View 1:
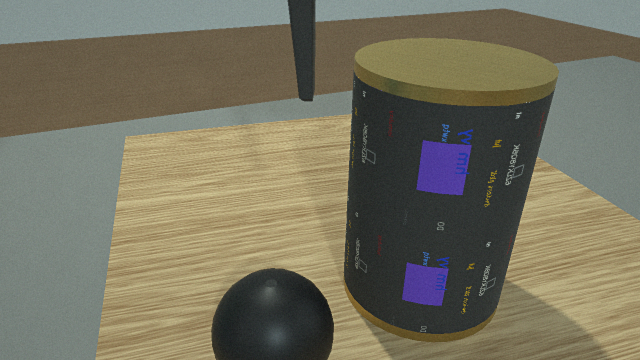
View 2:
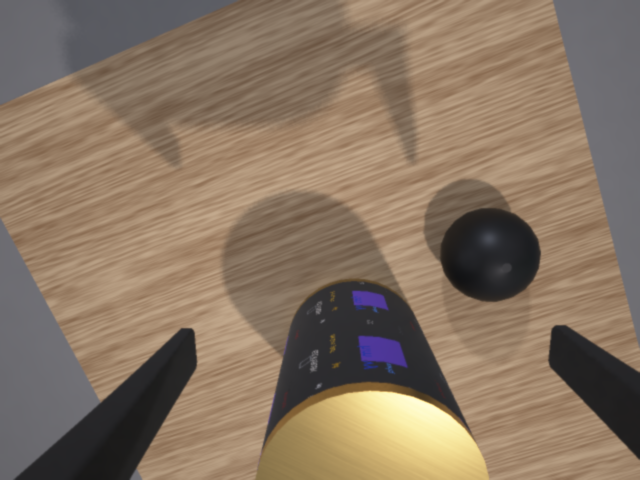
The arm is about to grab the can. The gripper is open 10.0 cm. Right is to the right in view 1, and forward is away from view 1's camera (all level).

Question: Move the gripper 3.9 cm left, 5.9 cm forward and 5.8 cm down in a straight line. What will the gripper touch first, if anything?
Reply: The can
